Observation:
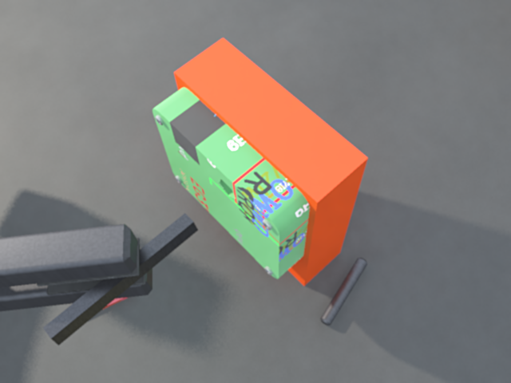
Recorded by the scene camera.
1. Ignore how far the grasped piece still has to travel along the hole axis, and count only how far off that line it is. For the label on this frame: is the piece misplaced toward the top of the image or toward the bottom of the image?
Bottom
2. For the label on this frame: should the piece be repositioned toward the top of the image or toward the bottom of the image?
Top
